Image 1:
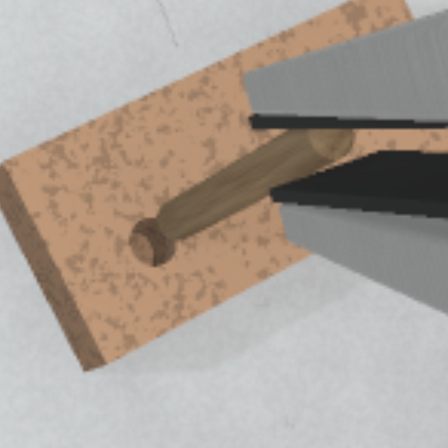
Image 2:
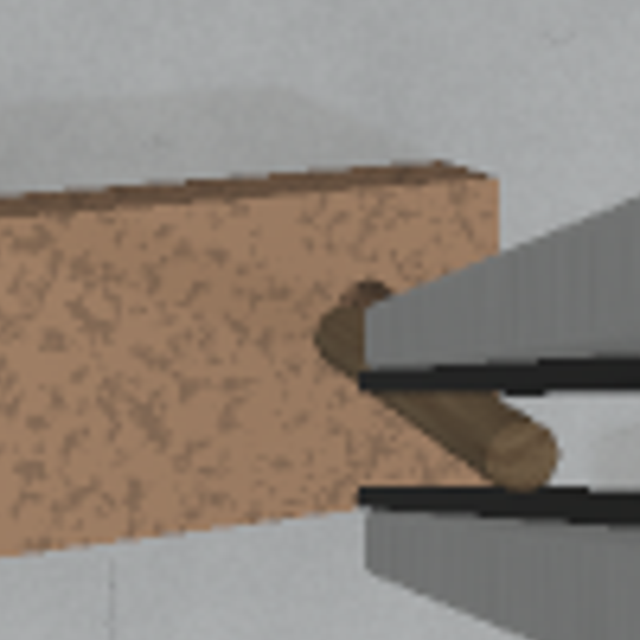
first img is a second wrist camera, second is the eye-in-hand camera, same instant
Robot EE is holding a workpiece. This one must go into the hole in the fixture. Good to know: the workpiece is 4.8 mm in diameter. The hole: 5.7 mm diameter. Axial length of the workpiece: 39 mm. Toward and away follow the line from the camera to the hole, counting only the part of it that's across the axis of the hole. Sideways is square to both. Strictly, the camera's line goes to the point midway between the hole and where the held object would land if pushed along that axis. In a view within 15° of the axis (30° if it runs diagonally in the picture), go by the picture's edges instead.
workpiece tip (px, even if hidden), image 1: (174, 221)
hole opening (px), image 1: (153, 241)
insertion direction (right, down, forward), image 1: [-0.35, 0.19, 0.92]
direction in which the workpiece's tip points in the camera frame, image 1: [-0.42, 0.22, 0.88]
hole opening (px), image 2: (367, 315)
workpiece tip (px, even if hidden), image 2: (342, 335)
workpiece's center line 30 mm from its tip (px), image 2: (474, 425)
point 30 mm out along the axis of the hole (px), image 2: (540, 399)
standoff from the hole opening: 0.002 m
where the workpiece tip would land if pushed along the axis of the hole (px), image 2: (333, 330)
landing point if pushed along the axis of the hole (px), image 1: (170, 224)
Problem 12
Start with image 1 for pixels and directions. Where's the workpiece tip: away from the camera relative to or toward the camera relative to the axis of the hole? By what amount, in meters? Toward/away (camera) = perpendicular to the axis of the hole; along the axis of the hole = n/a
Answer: away, 0.003 m
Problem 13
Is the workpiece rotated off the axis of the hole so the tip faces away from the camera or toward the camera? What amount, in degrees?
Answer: toward, 5 degrees
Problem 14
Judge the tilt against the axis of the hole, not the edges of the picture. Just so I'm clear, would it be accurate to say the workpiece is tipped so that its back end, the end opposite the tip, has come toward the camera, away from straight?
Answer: No
